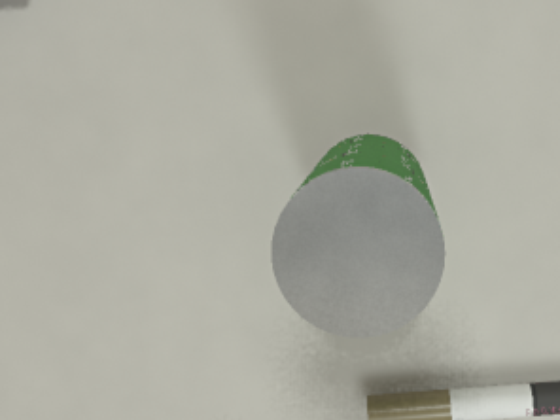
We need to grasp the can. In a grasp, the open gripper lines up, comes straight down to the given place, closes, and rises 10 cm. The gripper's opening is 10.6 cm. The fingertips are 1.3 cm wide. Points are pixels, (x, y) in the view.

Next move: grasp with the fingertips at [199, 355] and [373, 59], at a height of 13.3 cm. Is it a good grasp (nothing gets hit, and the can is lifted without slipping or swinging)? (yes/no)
no
